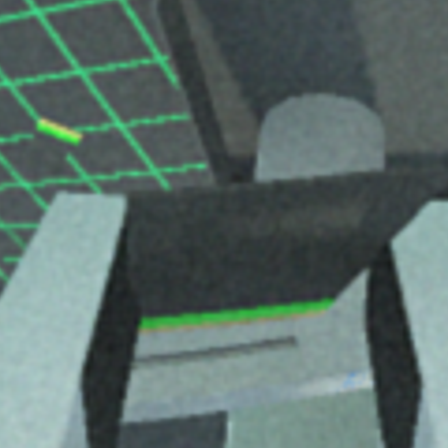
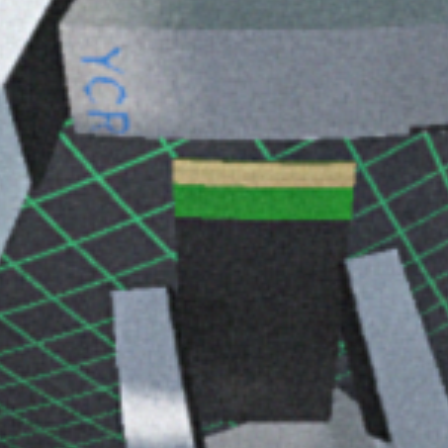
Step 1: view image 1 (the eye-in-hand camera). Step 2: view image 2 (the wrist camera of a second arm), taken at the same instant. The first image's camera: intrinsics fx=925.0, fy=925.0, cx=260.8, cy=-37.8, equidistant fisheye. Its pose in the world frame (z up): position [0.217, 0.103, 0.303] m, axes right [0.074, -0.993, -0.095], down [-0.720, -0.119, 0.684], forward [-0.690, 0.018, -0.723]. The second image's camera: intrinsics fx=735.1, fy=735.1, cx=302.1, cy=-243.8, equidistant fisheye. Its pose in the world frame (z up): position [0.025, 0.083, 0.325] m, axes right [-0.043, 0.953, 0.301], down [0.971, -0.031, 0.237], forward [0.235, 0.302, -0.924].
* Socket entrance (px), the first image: (206, 353)
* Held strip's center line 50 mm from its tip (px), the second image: (259, 389)
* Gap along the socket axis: 9.3 mm
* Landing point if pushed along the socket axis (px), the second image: (262, 108)
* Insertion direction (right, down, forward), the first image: [-0.06, 0.60, 0.80]
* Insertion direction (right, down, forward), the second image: [-0.01, -1.00, -0.09]

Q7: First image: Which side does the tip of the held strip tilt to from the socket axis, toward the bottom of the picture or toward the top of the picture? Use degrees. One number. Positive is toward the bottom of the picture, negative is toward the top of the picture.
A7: -5

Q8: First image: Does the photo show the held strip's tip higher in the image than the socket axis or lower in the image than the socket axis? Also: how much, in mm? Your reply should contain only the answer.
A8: Higher, 2.2 mm
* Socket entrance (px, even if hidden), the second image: (285, 114)

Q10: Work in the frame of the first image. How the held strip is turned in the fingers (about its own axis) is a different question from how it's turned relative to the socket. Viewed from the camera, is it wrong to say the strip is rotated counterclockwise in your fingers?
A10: No
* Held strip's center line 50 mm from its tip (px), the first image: (280, 219)
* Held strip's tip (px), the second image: (264, 161)
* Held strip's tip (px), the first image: (227, 322)

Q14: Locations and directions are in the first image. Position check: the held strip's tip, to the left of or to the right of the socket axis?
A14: Right

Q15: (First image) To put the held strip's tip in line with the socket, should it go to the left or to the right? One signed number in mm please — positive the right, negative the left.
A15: -2.8
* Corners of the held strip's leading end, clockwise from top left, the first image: (133, 327), (319, 308), (320, 315), (133, 334)
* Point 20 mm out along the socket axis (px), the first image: (207, 317)

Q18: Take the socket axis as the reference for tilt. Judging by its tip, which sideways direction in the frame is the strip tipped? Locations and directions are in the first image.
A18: Left
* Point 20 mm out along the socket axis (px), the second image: (288, 224)
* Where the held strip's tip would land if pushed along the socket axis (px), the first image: (226, 338)

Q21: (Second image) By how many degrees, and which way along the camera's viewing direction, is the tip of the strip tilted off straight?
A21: 5° away from the camera
